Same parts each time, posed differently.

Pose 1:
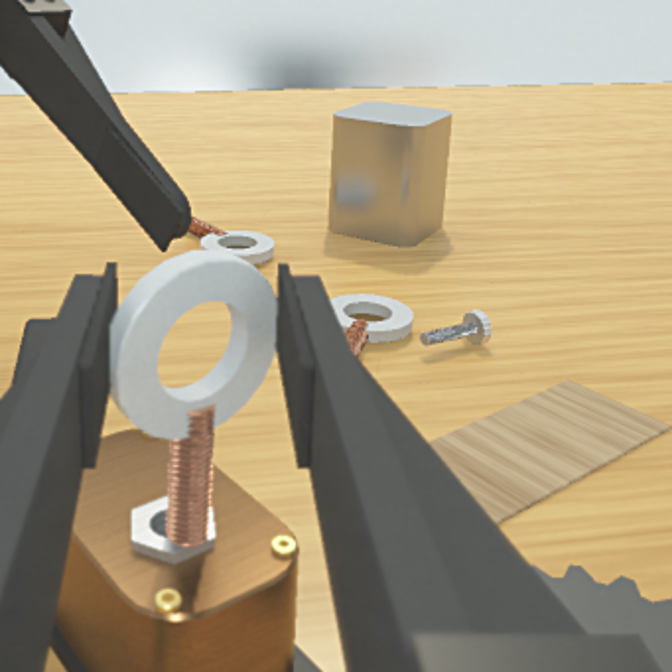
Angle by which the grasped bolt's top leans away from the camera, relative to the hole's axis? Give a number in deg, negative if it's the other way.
-1
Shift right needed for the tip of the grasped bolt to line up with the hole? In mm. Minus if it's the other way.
-2.7
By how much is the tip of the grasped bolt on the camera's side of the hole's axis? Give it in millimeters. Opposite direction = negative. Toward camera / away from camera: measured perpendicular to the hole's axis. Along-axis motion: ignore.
3.6
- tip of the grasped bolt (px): (187, 533)

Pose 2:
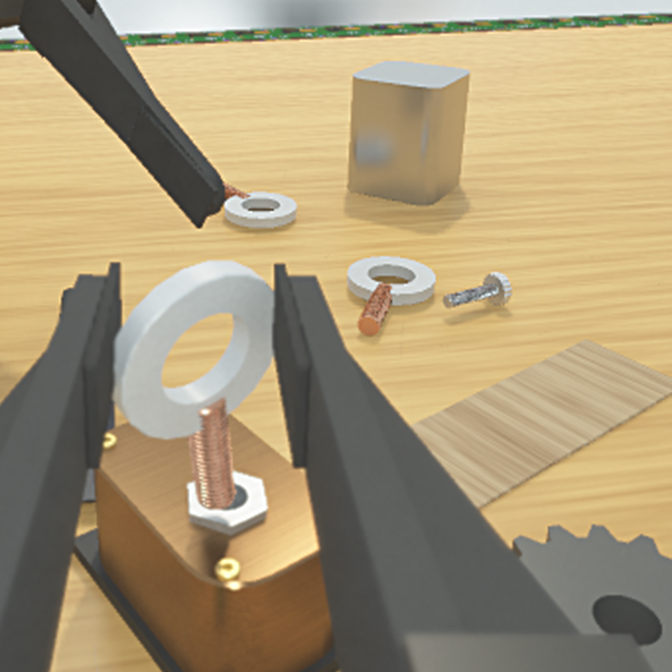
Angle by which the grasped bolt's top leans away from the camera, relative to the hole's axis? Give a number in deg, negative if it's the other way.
-13
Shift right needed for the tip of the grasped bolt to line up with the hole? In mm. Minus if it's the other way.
2.2
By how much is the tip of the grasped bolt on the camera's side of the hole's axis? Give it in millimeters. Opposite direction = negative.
4.6
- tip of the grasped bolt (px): (215, 495)

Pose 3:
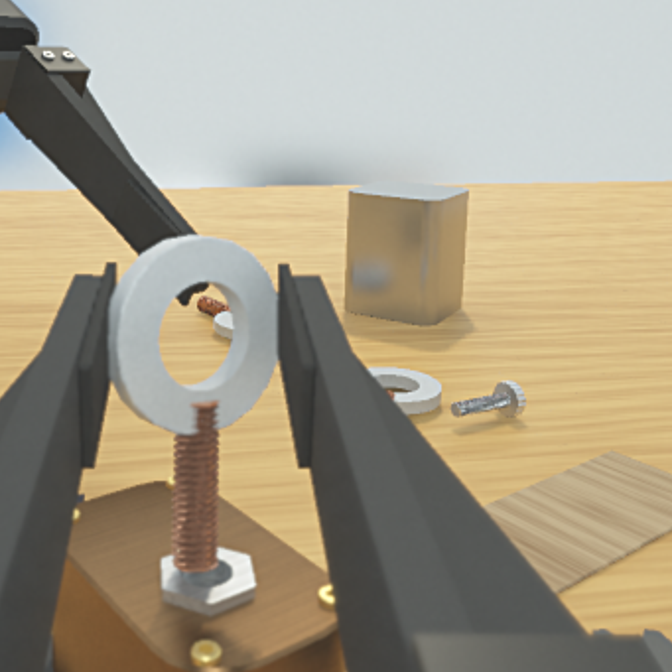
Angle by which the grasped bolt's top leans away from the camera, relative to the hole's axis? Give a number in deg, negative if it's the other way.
10
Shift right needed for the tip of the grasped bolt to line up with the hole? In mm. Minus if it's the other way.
2.1
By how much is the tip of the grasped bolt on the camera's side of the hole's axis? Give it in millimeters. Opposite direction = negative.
0.5
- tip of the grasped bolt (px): (195, 564)

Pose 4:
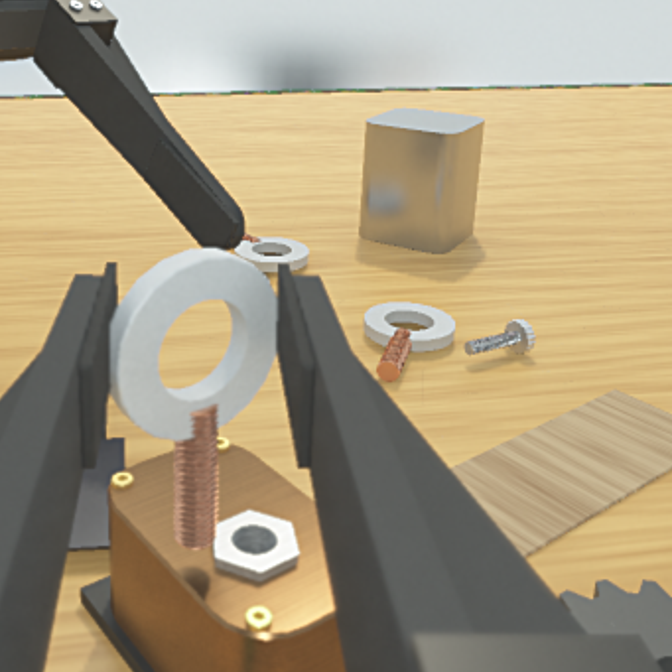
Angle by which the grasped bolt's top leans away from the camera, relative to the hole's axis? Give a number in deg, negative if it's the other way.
0
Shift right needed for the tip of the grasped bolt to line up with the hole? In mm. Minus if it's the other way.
10.9
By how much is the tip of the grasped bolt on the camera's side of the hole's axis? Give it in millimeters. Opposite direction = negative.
4.0
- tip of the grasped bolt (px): (195, 536)

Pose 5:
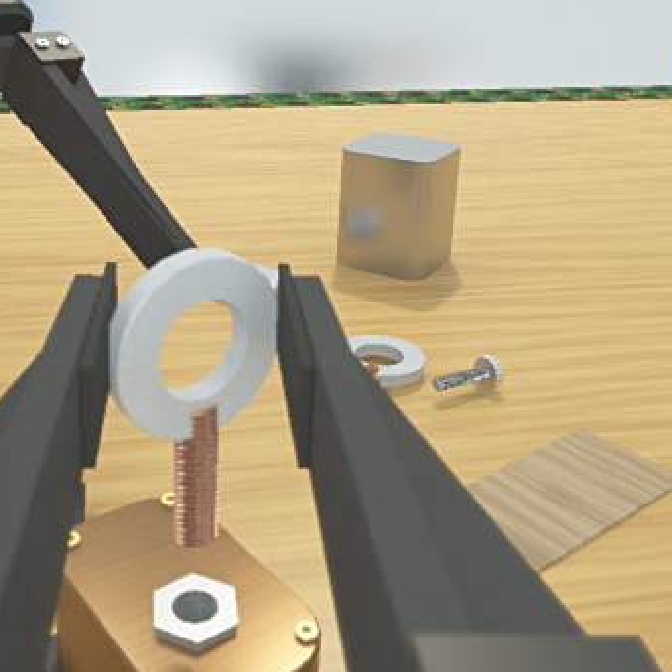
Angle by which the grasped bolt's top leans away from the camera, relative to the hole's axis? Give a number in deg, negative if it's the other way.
0
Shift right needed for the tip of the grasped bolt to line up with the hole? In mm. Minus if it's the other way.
0.0
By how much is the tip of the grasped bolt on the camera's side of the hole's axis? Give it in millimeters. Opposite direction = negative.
0.0
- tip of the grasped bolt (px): (195, 536)
